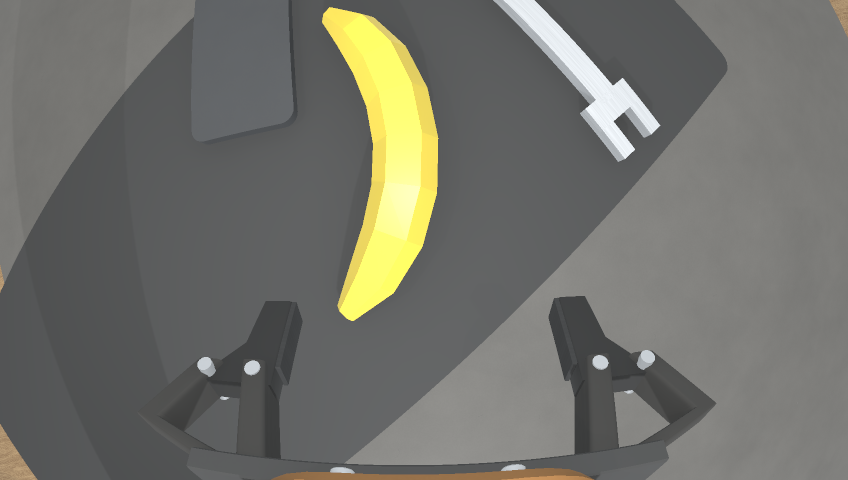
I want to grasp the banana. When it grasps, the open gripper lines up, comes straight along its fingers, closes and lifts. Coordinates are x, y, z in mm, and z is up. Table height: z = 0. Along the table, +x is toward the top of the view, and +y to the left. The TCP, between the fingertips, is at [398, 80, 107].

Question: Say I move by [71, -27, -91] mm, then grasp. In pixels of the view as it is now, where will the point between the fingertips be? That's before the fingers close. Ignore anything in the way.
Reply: [476, 150]

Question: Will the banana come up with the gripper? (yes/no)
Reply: no

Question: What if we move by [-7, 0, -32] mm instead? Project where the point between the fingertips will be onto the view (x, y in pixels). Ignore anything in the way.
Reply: [425, 315]

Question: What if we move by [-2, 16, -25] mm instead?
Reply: [383, 304]

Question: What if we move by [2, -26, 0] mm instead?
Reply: [509, 304]

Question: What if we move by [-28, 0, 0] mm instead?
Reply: [425, 396]
